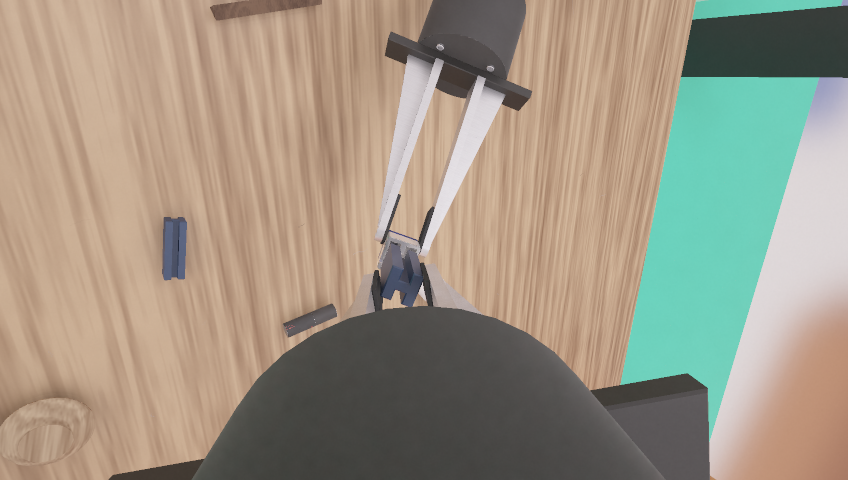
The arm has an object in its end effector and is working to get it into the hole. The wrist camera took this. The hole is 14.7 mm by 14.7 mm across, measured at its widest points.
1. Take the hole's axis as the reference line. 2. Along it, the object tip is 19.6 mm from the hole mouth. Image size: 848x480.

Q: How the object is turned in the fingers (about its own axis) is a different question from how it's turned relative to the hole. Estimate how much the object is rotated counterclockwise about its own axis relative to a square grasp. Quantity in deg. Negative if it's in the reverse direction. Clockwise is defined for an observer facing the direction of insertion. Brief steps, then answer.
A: Across its tip, its midline runs from [386, 255] to [410, 265]
Square in the fingers, that would run from [385, 262] to [411, 258]
So it's rolled about 31° clockwise
Answer: -31
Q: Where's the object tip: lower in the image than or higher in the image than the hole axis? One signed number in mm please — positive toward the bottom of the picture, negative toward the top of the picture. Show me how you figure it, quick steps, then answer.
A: Tip at [398, 260], hole at [398, 258]
Gap along the axis ≈ 19.6 mm
Pushed straight in, it lands at [397, 252]
Its miss has a component of 5.7 px toward the top of the picture
Scale that way ≈ 1.77 px/mm
Offset = 5.7 / 1.77 = 3.2 mm
Answer: -3.2
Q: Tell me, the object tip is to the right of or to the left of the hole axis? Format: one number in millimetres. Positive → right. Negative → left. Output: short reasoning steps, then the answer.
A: Tip at [398, 260], hole at [398, 258]
Gap along the axis ≈ 19.6 mm
Pushed straight in, it lands at [397, 252]
Its miss has a component of 1.0 px left
Scale that way ≈ 1.82 px/mm
Offset = 1.0 / 1.82 = 0.5 mm
Answer: -0.5
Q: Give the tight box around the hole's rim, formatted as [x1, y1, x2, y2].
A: [381, 242, 415, 273]
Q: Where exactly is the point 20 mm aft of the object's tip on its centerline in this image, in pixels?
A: [400, 270]
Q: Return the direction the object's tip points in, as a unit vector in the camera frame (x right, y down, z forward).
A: [-0.09, -0.19, 0.98]
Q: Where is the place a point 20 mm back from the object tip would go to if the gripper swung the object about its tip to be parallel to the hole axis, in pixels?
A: [399, 270]
